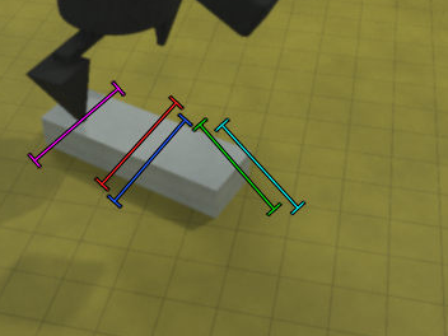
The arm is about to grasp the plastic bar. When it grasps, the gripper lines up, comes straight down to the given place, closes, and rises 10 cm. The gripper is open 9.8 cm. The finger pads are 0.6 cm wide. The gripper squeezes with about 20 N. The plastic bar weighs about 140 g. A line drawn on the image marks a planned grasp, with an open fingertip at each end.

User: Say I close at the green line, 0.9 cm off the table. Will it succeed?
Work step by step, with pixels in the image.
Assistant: Open fingertips: (199, 124) and (274, 209)
Way in: clear.
The fingers overlap it by 1.5 cm from their tips.
They meet a corner or a slope.
That's too steep for friction to hold.
Answer: No
